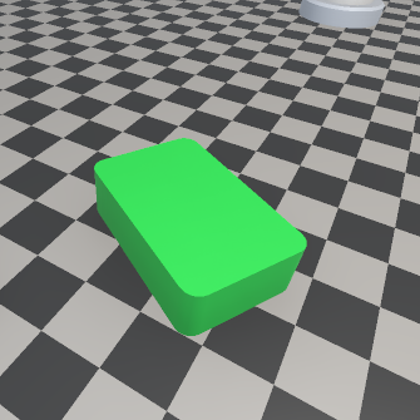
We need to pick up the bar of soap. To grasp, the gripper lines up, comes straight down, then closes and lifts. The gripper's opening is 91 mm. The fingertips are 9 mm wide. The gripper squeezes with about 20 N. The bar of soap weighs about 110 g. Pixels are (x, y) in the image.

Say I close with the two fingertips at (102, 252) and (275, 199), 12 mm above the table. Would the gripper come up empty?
No.
